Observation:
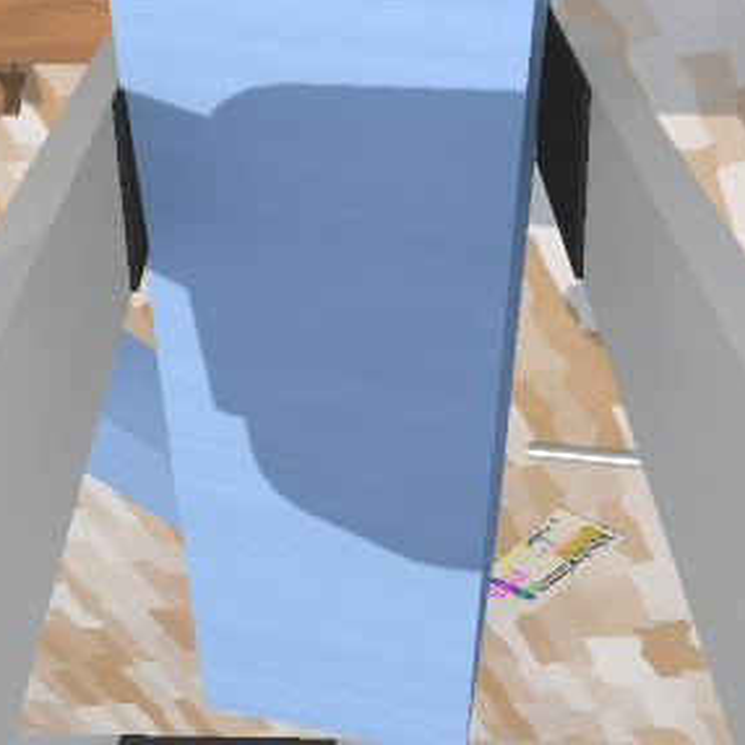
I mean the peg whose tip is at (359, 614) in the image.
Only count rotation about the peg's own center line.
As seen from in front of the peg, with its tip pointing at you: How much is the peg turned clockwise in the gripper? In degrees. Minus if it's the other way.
-13
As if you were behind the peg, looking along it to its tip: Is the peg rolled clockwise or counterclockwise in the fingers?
Clockwise
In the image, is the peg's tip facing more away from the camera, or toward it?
Away
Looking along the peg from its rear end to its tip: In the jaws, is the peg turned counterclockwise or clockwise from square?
Clockwise
